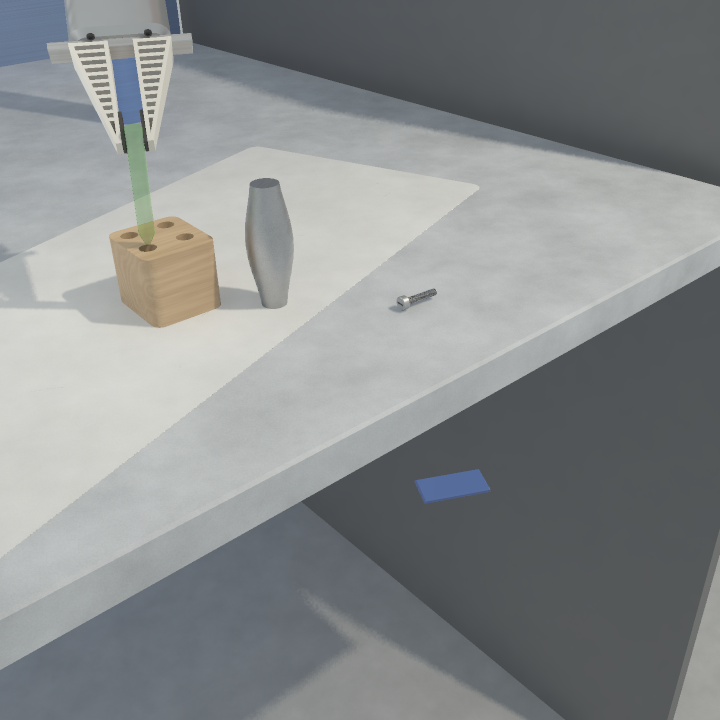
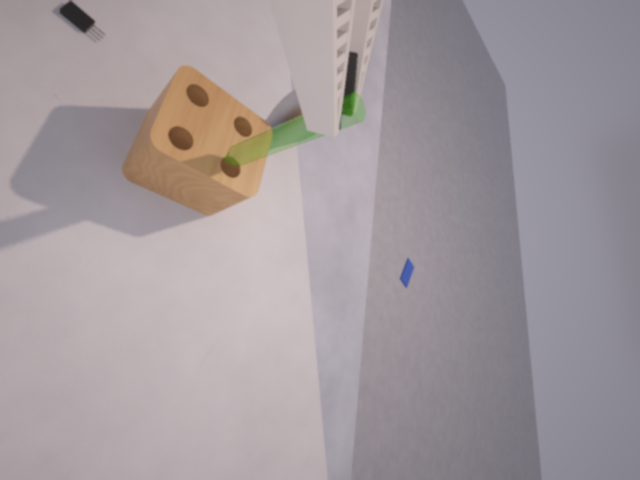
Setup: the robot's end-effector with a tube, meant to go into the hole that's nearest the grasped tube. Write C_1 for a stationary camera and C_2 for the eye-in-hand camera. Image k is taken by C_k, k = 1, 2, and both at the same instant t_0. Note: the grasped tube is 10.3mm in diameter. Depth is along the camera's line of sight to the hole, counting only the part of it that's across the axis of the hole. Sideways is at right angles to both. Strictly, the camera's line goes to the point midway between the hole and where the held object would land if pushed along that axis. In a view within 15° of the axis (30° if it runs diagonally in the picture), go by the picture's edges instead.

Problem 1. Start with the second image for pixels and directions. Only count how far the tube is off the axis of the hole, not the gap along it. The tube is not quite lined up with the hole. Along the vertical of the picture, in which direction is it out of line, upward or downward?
Upward
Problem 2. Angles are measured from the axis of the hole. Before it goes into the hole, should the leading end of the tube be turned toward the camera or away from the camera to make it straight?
away
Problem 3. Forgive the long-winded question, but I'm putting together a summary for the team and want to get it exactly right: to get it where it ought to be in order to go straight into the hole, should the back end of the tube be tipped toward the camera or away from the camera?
Toward
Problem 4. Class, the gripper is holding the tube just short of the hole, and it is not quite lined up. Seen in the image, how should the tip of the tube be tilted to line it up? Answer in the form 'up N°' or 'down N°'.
down 7°
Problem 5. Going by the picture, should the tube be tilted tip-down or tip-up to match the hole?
tip-down
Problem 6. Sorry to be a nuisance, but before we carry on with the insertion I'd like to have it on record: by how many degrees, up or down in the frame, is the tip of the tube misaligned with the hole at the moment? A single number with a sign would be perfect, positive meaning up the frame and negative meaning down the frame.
+7°
